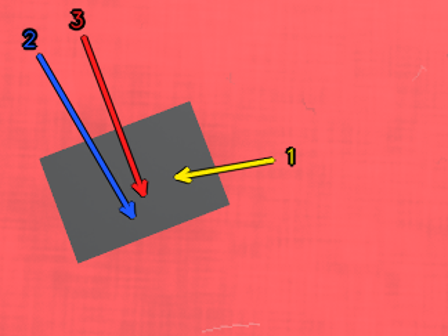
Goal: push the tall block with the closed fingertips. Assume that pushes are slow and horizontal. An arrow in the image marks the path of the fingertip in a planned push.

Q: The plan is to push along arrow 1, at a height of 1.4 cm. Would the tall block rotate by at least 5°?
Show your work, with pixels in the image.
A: The push goes from (272, 160) to (177, 177).
In the image, it goes mostly left.
The center of mass is at (144, 181). Projected to the push's height, it's at (149, 182).
The push's line passes through the center of mass.
Pushing left, through the center of mass, slides it with almost no turn.
Answer: No.
